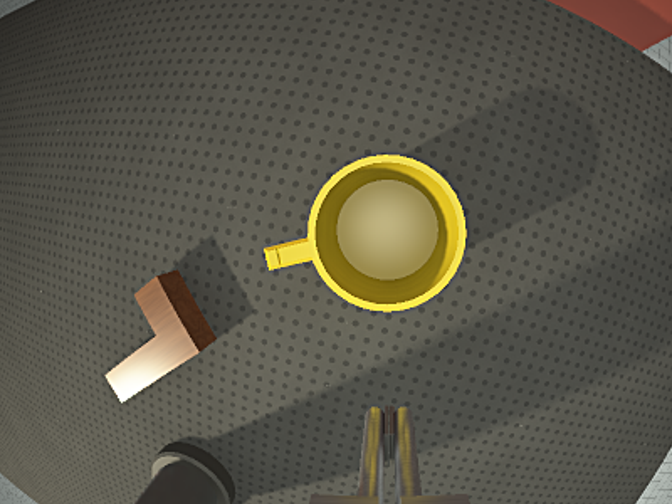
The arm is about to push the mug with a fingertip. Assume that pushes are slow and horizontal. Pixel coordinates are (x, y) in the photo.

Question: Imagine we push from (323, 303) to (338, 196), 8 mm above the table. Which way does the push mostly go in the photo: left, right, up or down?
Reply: up

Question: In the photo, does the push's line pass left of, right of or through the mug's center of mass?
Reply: Left of it

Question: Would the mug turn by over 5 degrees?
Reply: Yes
